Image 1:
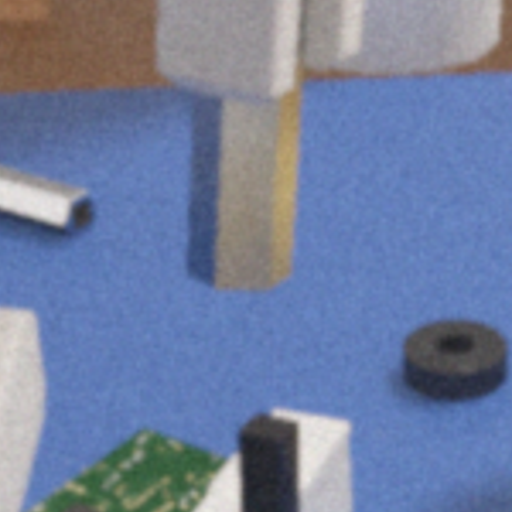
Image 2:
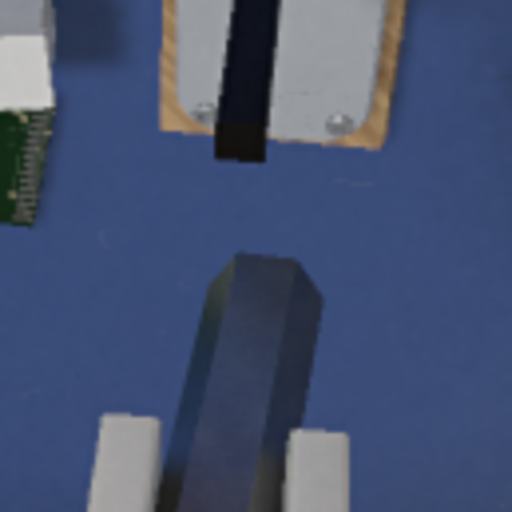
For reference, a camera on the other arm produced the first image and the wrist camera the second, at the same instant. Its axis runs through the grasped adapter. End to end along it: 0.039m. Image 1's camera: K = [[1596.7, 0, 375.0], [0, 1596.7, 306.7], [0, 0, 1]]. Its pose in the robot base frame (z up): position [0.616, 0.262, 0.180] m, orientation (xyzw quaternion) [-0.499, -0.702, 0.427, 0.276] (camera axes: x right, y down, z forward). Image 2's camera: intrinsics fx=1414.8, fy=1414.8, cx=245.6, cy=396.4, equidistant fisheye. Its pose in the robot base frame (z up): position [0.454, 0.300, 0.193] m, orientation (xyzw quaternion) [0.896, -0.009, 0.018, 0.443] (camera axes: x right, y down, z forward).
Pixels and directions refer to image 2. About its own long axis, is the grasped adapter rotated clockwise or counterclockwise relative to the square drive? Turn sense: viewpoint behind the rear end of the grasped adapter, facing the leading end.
Clockwise
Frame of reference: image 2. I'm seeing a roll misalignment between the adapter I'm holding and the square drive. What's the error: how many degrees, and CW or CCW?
27.9° CW
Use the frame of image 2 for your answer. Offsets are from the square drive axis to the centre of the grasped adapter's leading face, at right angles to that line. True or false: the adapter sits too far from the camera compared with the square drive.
True
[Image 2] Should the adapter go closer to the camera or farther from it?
Closer
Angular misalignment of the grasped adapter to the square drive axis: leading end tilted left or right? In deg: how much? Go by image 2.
Right, 4.9°
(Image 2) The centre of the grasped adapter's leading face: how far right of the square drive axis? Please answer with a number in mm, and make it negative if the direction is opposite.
4.8
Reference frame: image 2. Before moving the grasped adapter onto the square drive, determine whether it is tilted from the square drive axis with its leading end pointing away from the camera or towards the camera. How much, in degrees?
Away, 1.9°
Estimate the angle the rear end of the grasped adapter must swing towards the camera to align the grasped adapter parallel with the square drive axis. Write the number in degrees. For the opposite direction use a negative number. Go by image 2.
-1.9
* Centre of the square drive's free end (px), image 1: (268, 426)
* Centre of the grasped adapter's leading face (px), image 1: (238, 276)
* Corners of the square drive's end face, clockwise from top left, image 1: (235, 431), (257, 411), (300, 420), (279, 440)
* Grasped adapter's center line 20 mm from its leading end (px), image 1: (246, 117)
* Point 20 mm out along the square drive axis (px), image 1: (265, 283)
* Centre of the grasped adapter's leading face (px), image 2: (267, 289)
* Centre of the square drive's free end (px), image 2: (240, 142)
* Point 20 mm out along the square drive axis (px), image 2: (226, 262)
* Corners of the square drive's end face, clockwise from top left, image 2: (215, 121), (268, 125), (265, 164), (213, 159)
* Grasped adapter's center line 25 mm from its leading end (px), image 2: (229, 467)
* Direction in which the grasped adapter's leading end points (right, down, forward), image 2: [0.16, -0.76, 0.63]
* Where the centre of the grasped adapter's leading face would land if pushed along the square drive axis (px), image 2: (279, 153)
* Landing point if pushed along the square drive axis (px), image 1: (243, 439)
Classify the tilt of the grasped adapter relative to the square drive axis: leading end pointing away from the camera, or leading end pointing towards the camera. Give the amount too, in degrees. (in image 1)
Towards, 3.4°
